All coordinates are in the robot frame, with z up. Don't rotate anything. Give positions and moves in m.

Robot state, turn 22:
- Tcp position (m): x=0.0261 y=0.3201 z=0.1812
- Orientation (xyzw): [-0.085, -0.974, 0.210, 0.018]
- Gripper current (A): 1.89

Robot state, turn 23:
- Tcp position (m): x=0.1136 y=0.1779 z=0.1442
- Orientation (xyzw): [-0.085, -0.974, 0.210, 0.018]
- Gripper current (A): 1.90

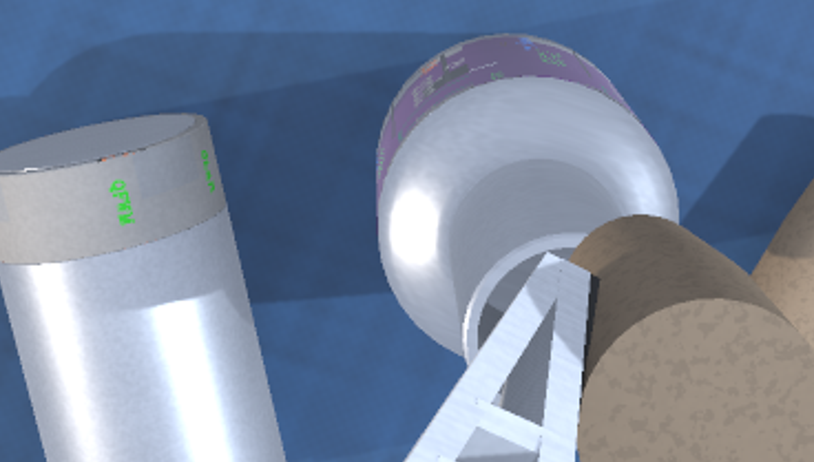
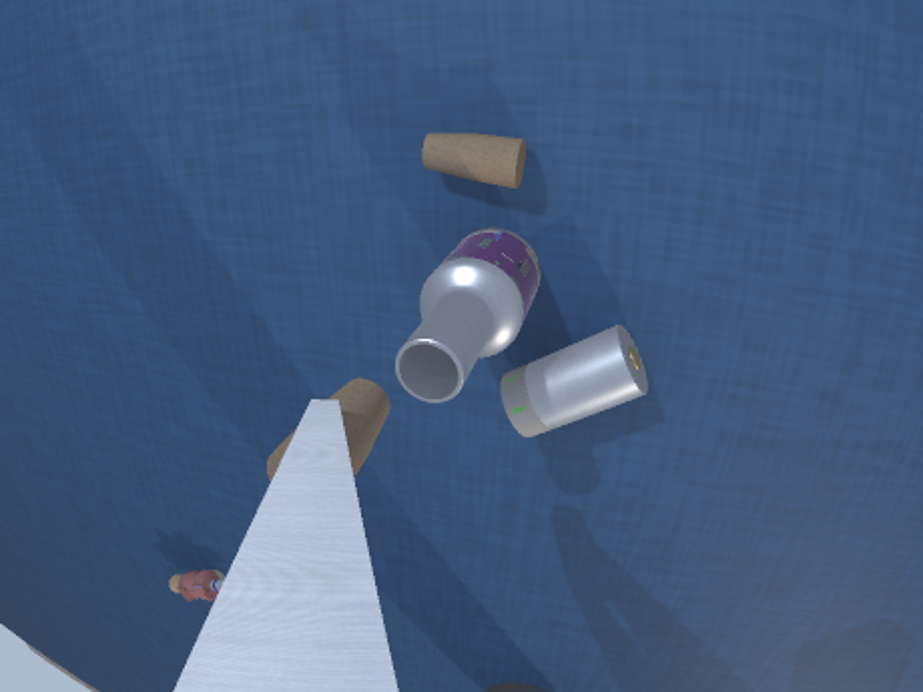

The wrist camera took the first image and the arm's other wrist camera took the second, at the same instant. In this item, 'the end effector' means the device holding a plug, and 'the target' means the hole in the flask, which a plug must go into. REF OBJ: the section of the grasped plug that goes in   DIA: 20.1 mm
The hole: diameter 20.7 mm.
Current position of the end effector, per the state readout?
x=0.1136 y=0.1779 z=0.1442
